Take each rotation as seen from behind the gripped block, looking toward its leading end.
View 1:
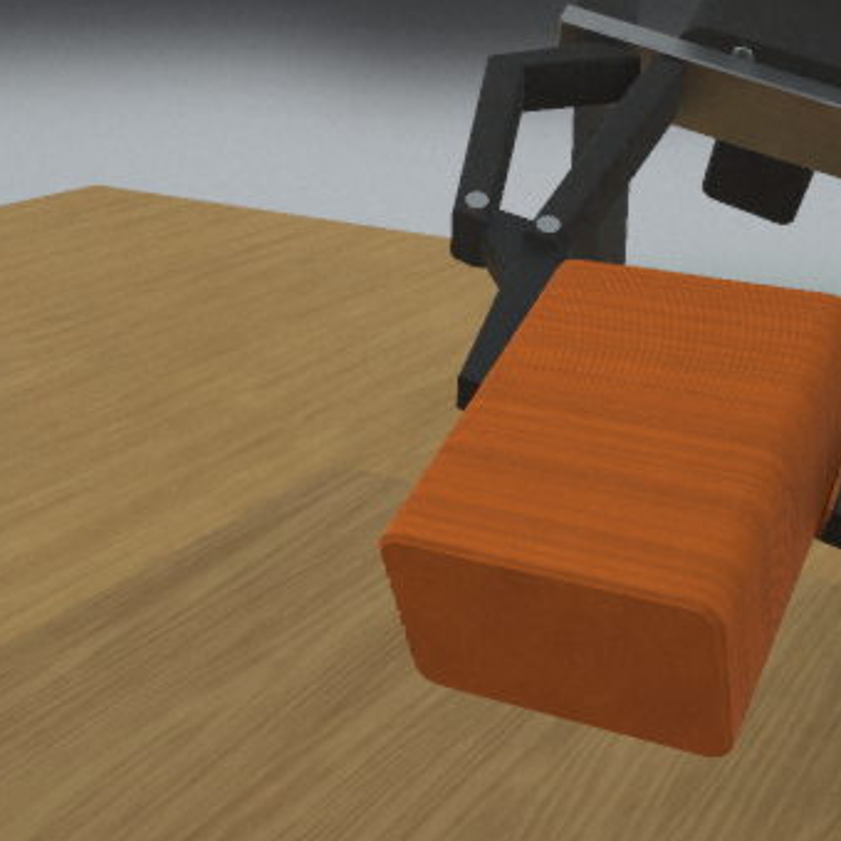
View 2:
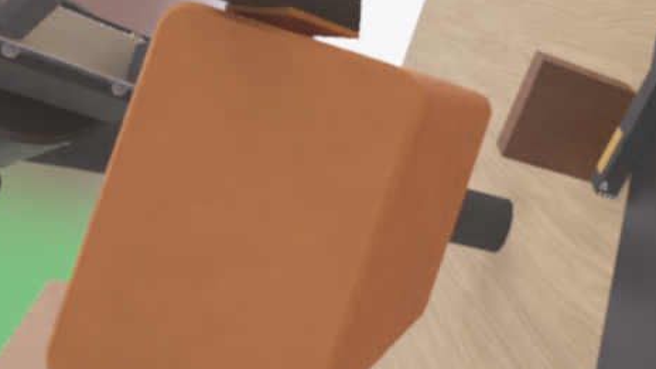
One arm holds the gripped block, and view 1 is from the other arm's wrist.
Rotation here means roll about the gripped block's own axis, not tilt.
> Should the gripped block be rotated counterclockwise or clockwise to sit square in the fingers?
Counterclockwise
